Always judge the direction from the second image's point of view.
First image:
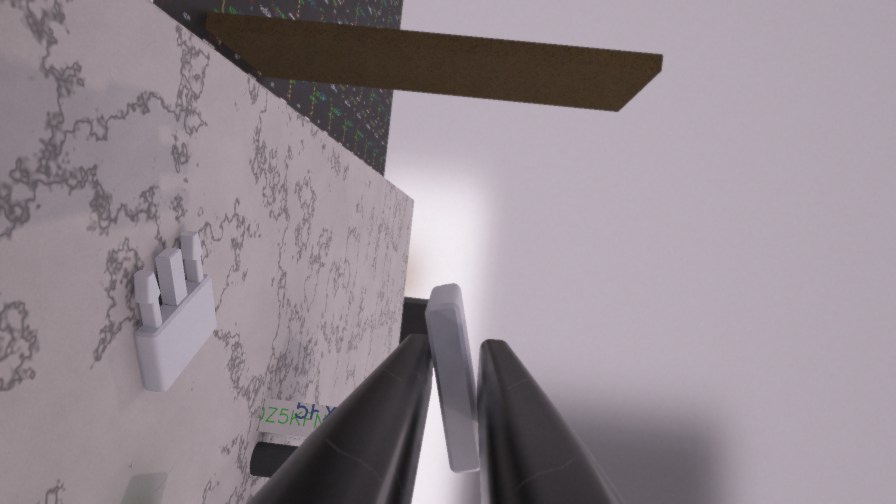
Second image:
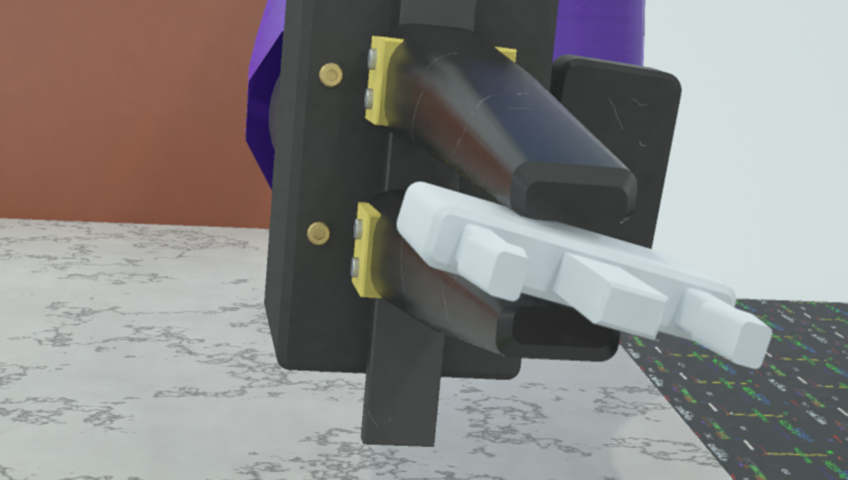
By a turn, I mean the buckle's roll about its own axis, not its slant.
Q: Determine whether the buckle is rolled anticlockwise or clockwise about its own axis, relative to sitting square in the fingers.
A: Clockwise
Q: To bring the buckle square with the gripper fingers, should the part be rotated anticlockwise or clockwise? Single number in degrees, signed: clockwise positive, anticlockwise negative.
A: -12
